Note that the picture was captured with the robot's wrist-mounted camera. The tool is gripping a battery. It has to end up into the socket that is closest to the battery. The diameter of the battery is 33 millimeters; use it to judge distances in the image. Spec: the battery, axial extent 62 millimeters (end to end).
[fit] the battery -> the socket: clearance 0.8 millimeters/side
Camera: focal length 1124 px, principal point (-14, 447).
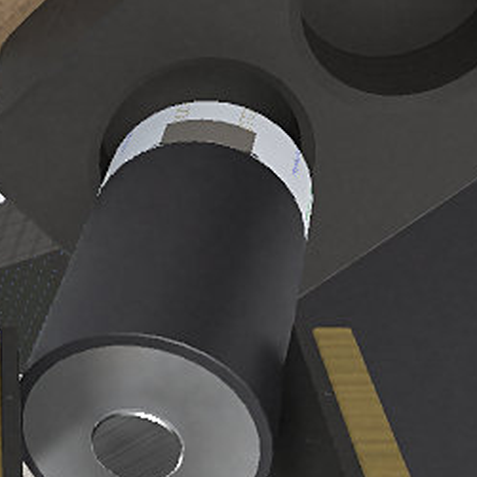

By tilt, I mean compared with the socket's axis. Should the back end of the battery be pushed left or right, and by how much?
Right, 11.1°
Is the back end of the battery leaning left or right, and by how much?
Left, 11.1°
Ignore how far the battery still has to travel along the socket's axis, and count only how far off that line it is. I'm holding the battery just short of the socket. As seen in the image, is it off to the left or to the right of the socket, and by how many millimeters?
To the right, 0.6 mm
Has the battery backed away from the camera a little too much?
No
